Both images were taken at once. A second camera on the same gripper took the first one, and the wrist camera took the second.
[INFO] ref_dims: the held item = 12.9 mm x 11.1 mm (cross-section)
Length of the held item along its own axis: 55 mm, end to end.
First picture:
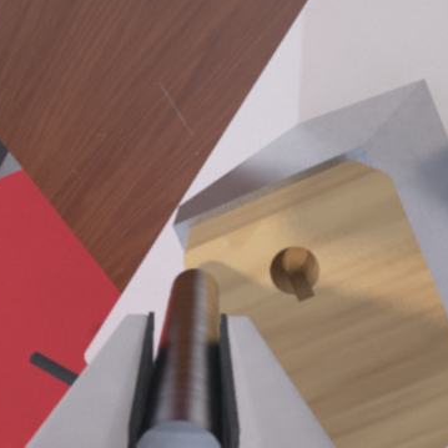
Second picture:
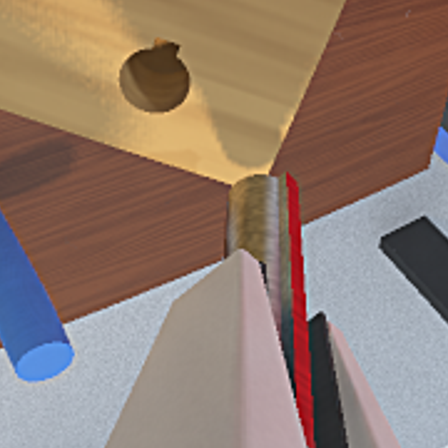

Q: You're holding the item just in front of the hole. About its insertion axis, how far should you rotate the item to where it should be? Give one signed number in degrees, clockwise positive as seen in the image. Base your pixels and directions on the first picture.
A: -26°
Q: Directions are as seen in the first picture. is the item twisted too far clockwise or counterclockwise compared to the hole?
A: clockwise
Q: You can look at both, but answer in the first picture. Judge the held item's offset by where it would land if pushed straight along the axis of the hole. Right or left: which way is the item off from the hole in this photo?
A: It's off to the left.
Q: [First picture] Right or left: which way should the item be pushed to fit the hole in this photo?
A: It should be pushed to the right.
